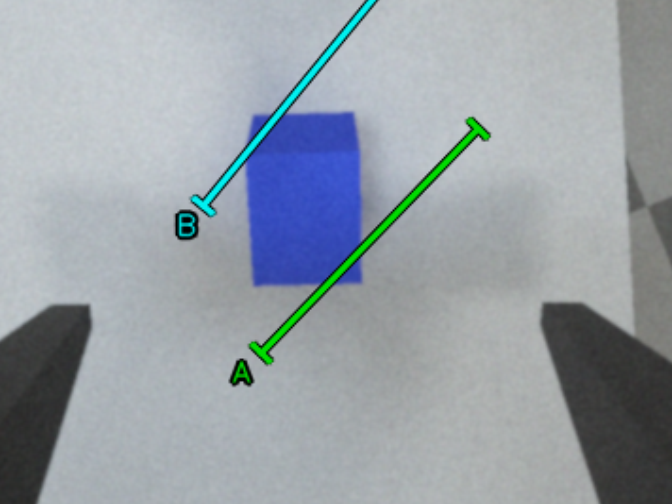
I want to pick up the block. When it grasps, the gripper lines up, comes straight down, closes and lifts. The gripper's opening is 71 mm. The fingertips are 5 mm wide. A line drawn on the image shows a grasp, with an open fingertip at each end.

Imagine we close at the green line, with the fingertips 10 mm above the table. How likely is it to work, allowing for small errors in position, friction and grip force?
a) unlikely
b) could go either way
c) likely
a
